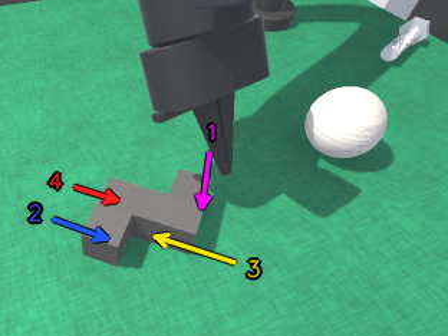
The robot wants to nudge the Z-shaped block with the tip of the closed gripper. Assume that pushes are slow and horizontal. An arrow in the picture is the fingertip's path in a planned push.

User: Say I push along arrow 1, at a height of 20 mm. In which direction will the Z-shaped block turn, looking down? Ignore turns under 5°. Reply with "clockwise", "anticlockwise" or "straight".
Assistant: clockwise
